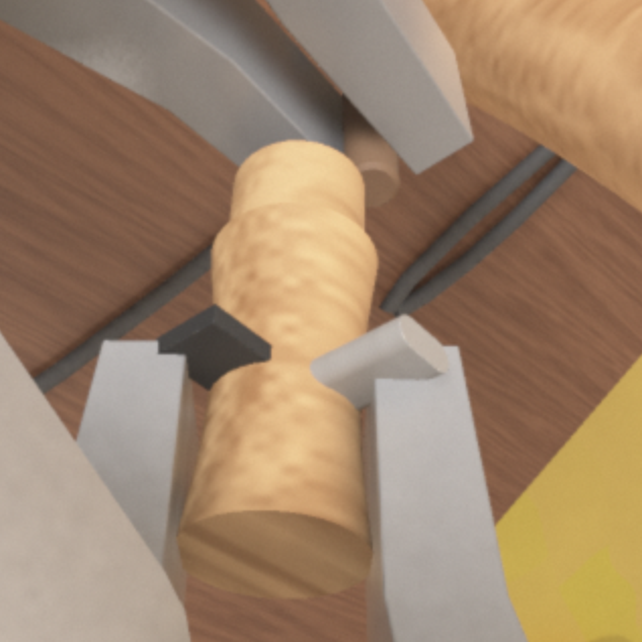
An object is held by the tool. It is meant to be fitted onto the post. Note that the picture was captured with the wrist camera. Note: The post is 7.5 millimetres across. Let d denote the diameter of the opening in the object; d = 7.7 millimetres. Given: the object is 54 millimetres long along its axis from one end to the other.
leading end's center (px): (299, 191)
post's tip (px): (371, 188)
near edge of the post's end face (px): (372, 169)
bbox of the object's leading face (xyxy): [234, 139, 364, 239]
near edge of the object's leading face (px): (296, 139)
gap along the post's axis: 2 mm
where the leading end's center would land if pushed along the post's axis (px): (299, 182)

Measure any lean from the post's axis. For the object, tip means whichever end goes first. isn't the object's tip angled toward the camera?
yes

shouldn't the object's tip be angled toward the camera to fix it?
no

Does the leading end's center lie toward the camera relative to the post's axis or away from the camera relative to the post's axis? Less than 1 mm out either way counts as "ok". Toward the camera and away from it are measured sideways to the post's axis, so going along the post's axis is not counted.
toward

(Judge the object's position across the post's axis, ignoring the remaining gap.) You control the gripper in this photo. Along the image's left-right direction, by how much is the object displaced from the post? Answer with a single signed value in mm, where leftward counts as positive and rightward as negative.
+10 mm

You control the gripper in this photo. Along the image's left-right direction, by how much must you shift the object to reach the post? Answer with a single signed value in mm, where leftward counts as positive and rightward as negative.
-10 mm

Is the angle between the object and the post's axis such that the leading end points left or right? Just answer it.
right

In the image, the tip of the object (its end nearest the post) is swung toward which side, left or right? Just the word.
right
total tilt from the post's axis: 5.3 degrees
